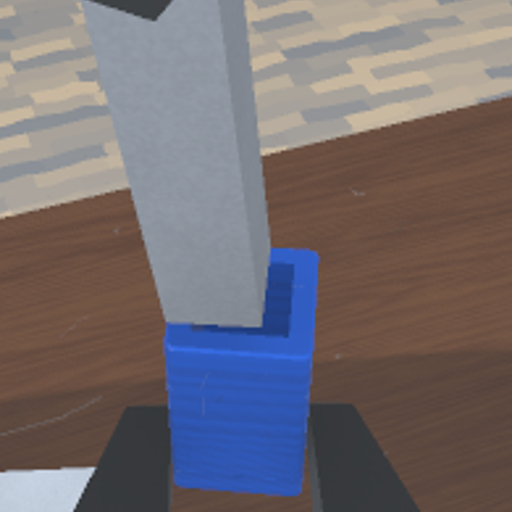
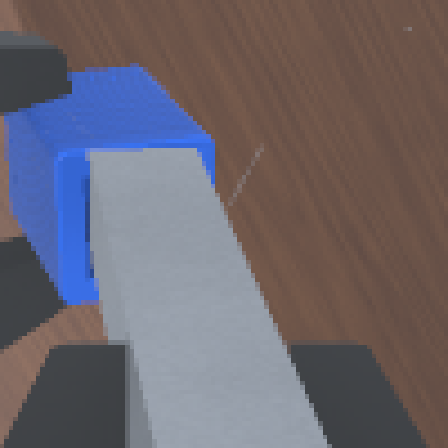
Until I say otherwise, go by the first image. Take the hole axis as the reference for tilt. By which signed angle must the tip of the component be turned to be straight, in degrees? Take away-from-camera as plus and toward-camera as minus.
-9°
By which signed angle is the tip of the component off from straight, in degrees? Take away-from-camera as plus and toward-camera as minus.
+9°
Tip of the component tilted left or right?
Right
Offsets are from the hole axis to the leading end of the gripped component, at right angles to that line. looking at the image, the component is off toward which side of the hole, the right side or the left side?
the left side
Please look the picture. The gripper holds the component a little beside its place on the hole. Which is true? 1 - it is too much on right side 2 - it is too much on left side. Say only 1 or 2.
2
